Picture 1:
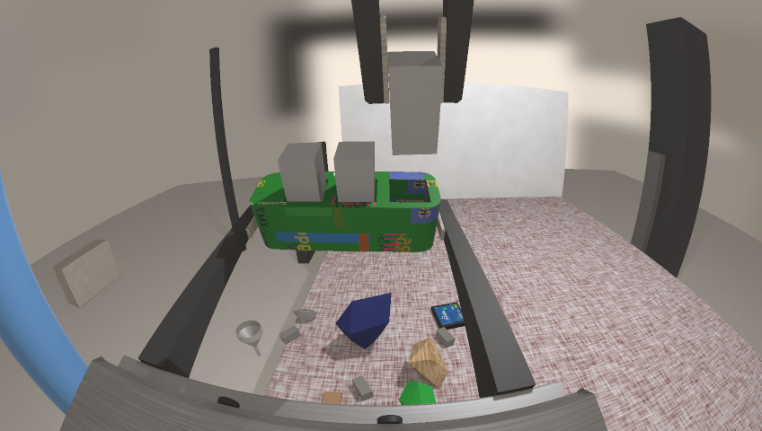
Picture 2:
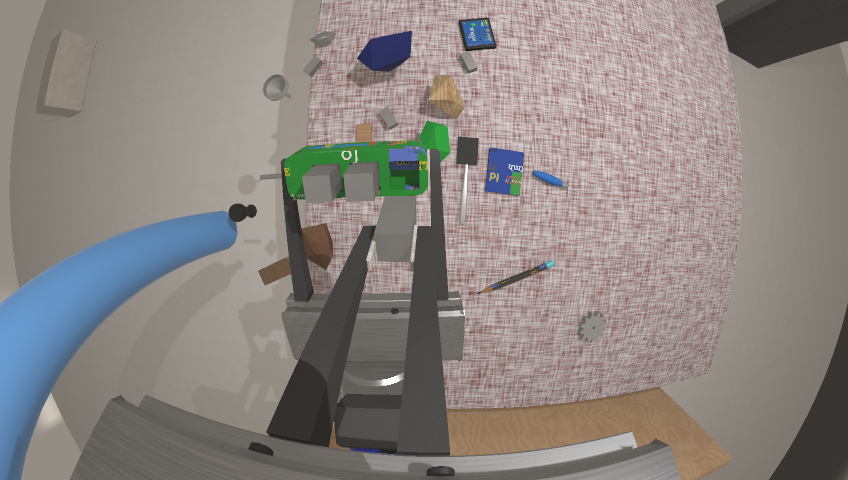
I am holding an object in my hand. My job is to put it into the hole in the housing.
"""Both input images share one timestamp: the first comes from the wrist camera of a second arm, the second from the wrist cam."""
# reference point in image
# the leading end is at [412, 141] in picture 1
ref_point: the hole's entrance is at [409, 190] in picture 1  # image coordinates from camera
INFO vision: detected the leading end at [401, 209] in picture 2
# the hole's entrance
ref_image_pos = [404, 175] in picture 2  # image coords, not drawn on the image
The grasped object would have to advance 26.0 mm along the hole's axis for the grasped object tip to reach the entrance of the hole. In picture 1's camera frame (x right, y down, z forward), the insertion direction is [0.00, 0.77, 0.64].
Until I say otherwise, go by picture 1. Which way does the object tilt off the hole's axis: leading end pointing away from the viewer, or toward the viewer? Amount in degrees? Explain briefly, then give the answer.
If it were straight, the object would be seen about 65° from end-on
It's seen about 56° from end-on
Its back end leans 65 - 56 = 9° toward the viewer, so its leading end points away from the viewer
Answer: 9° away
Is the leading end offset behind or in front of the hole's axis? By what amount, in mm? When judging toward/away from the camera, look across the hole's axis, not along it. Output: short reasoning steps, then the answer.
Picture 1: leading end at [412, 141], hole at [409, 190]
Picture 2: leading end at [401, 209], hole at [404, 175]
Let g be the gap along the axis, d the offset away from picture 1's camera, and s the offset to the right in picture 1
s ≈ 0.1 mm
In picture 1 it looks 16.3 mm out along the axis: 0.82 g + 0.58 d = 16.3
In picture 2 it looks 15.7 mm out along the axis: 0.28 g - 0.96 d - 0.04 s = 15.7
Solving: g = 26.1 mm, d = -8.8 mm
Answer: 8.8 mm in front
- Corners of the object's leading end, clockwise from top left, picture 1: [391, 131], [431, 130], [436, 154], [392, 155]
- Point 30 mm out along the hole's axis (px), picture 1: [413, 121]
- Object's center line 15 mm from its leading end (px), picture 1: [413, 102]
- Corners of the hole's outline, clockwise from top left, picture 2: [388, 161], [419, 160], [419, 189], [389, 190]
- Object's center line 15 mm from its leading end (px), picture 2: [397, 227]
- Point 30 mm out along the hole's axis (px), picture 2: [401, 194]
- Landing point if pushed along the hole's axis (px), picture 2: [403, 190]
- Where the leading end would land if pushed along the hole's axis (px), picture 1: [408, 203]
